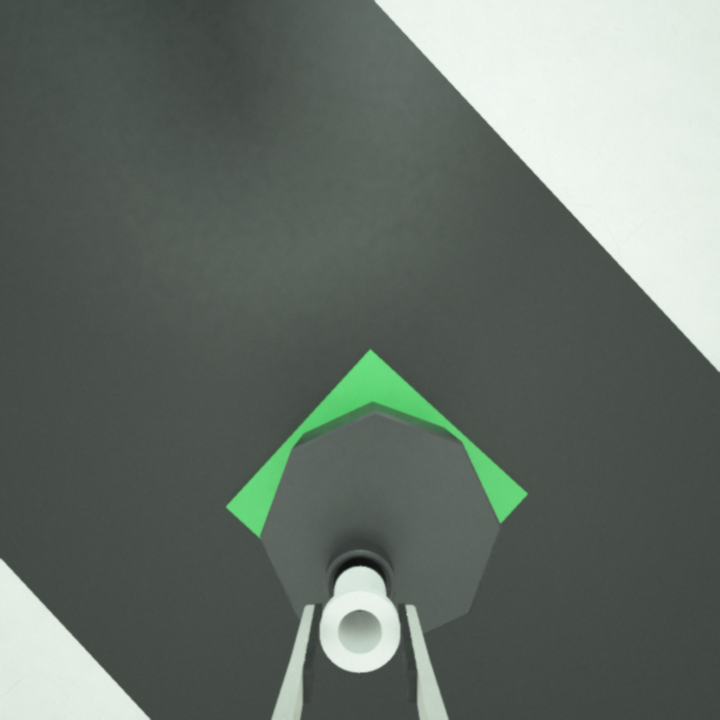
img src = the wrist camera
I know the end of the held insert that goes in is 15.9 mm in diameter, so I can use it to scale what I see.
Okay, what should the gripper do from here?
It's lined up and straight, so guide it straight in.
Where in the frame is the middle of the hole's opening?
(360, 586)
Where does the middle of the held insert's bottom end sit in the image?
(360, 592)
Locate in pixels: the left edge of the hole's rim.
(332, 586)
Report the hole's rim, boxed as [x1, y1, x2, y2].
[333, 559, 386, 613]
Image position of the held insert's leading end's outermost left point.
(334, 592)
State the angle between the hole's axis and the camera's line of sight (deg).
32°
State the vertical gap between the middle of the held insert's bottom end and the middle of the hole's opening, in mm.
3 mm
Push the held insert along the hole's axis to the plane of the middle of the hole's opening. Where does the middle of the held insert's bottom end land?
(360, 586)
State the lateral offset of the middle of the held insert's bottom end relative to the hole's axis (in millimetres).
0 mm
